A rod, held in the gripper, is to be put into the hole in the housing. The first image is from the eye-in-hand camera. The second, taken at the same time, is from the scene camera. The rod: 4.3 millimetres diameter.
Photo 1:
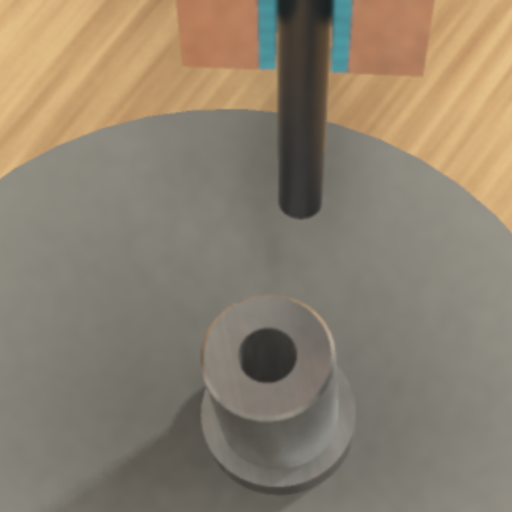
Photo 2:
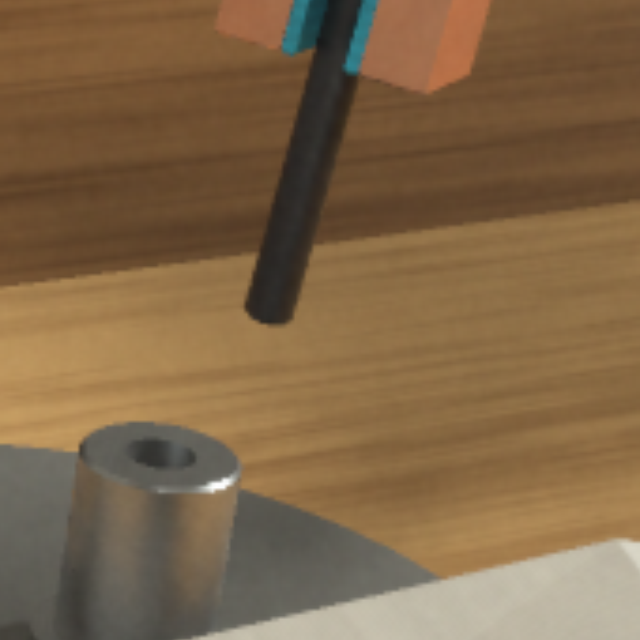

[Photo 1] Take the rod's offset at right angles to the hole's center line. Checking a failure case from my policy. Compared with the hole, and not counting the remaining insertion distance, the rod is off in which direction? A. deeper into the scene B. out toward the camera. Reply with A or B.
A
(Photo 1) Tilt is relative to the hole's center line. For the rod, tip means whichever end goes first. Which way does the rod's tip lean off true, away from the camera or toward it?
Toward
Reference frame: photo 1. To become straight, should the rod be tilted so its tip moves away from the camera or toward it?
It should be tilted so its tip moves away from the camera.
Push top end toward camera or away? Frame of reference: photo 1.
toward
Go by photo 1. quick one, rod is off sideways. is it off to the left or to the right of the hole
to the right
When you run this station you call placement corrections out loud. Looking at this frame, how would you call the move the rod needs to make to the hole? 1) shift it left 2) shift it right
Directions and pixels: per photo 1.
1
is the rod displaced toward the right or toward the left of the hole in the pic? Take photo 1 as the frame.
toward the right
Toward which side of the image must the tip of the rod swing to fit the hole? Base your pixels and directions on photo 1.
Right
